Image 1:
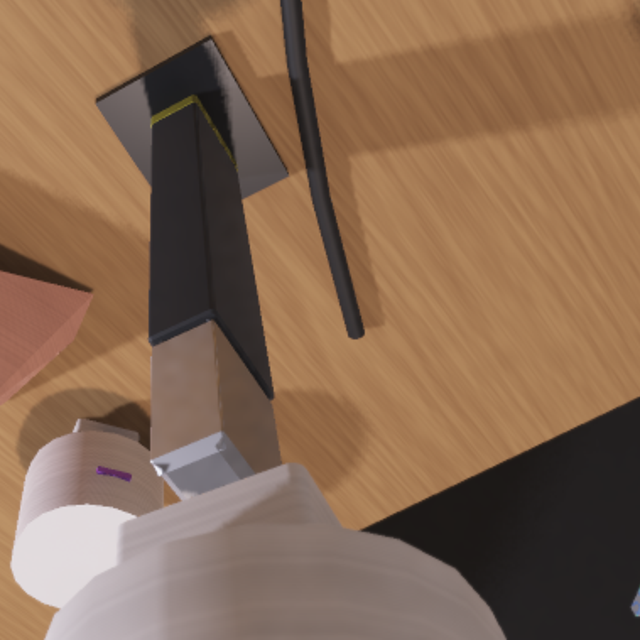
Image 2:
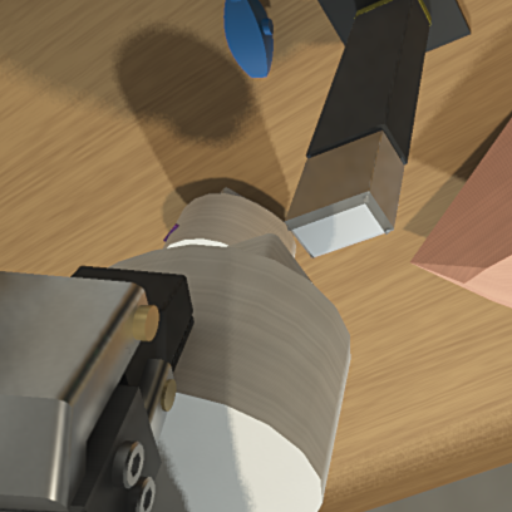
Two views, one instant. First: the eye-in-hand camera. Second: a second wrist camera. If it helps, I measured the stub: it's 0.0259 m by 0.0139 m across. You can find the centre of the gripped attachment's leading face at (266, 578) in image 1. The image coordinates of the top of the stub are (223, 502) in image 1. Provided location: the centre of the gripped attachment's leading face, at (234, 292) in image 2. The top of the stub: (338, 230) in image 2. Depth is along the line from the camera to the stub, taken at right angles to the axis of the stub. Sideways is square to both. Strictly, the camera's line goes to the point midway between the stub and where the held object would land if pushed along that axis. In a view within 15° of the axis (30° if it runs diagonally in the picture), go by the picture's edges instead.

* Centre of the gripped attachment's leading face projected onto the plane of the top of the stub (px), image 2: (264, 214)
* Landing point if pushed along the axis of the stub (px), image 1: (247, 420)
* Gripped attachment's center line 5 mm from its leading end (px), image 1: (270, 613)
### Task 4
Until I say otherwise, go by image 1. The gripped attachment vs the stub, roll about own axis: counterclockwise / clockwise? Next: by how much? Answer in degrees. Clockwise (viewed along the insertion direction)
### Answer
2 degrees clockwise
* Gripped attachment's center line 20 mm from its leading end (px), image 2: (207, 359)
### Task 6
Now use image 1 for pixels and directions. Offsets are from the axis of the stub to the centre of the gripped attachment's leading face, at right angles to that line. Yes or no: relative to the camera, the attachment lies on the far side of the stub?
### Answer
No
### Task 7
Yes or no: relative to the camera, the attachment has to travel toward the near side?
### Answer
No
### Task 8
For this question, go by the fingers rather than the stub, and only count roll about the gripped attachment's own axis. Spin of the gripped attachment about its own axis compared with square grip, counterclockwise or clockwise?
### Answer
Counterclockwise
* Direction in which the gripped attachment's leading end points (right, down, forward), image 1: [0.00, -0.53, 0.85]
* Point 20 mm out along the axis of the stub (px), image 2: (324, 282)
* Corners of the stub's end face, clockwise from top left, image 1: (154, 471), (222, 443), (288, 531), (224, 555)
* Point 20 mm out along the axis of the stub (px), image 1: (231, 608)
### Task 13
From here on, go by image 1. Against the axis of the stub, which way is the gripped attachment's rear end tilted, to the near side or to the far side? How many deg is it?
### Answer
0 degrees
